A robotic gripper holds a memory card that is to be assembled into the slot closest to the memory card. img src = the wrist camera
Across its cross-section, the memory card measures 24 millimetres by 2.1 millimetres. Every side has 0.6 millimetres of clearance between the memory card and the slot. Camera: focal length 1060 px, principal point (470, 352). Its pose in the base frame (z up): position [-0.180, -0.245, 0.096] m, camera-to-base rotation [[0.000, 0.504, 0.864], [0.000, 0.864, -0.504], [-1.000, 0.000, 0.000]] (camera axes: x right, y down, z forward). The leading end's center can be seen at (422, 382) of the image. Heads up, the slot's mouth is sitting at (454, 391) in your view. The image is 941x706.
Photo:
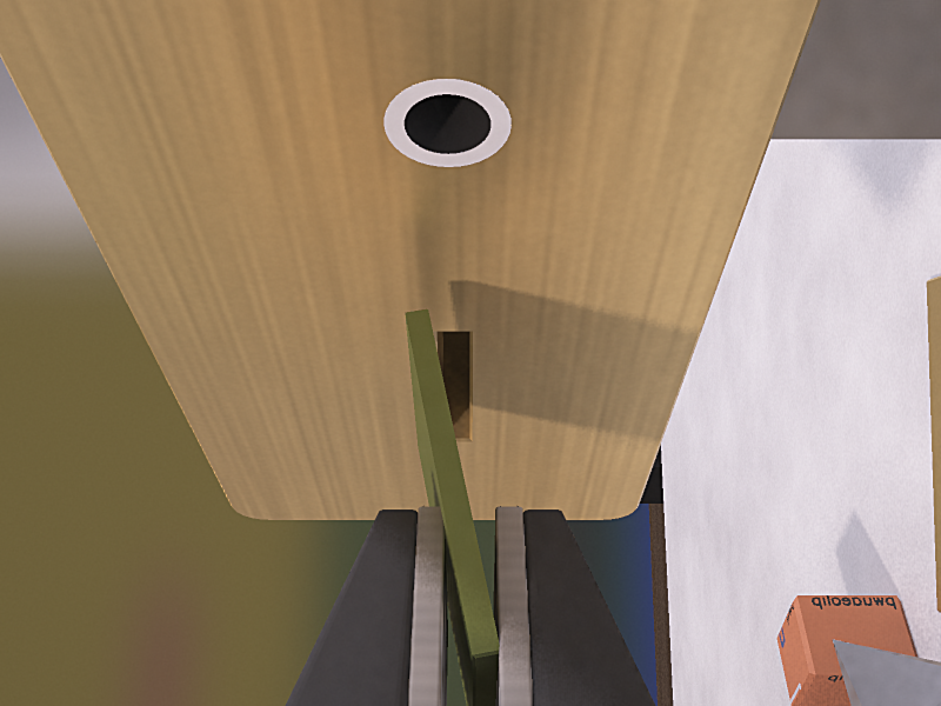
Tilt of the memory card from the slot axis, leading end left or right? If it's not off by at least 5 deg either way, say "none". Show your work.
Leading end at (422, 382)
30 mm back along its center line: (481, 680)
If it were straight, that would be at (414, 695)
The difference has a component of 66.7 px right
At about 11.97 px/mm, that's 66.7 / 11.97 = 5.6 mm
Its tail end leans asin(5.6 / 30) = 11° that way, so its leading end points left
Answer: left
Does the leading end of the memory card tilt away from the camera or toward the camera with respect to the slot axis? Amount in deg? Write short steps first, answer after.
If it were straight, the memory card would be seen about 61° from end-on
It's seen about 57° from end-on
Its tail end leans 61 - 57 = 4° toward the camera, so its leading end points away from the camera
Answer: away, 4 deg
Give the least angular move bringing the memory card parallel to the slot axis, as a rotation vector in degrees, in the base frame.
[11, 0, -5]
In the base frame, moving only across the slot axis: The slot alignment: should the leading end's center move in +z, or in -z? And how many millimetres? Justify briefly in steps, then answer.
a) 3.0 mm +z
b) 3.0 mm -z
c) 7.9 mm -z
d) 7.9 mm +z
Move right ≈ 3.4 mm, along [0.03, 0.00, -1.00]
Move away from the camera ≈ 12.1 mm, along [1.00, 0.00, 0.03]
z: 3.4 × -1.0 + 12.1 × 0.03 = -3.0 mm
Answer: b
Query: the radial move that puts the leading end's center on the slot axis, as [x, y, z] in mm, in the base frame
[12.3, 0.0, -3.0]
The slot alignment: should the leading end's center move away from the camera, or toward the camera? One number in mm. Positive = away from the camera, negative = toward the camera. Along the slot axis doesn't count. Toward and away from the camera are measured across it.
12.1
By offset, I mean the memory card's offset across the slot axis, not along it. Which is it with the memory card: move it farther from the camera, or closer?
Move it farther from the camera, 12.1 mm.
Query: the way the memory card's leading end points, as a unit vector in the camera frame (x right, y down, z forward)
[-0.19, -0.81, 0.56]
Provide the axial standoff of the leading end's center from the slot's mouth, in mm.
5.6 mm
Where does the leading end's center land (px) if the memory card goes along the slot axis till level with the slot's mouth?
(423, 334)
